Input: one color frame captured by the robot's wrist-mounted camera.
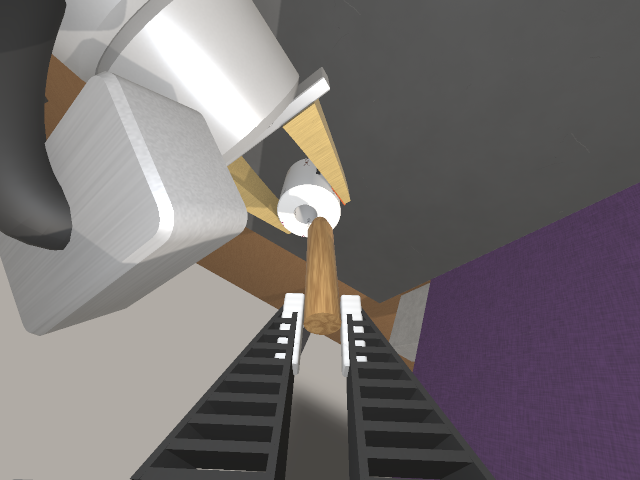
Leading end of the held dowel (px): (320, 223)
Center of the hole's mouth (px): (305, 215)
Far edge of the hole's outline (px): (305, 224)
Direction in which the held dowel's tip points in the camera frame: [-0.02, -0.60, 0.80]
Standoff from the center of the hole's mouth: 15.5 mm
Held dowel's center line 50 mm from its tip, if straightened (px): (316, 298)
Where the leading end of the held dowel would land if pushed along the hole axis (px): (320, 207)

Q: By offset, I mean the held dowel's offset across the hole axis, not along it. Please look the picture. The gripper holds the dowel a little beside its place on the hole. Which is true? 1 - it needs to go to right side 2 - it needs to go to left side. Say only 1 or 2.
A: 2

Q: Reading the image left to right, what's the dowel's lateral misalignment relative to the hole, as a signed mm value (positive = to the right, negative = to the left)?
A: +8.8 mm

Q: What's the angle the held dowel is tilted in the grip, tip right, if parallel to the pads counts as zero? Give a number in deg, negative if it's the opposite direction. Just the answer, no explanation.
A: -3

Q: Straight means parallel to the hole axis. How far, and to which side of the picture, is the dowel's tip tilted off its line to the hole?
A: 2° to the left

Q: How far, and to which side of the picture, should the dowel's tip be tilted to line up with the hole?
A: 2° to the right

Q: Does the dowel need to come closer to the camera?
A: No.
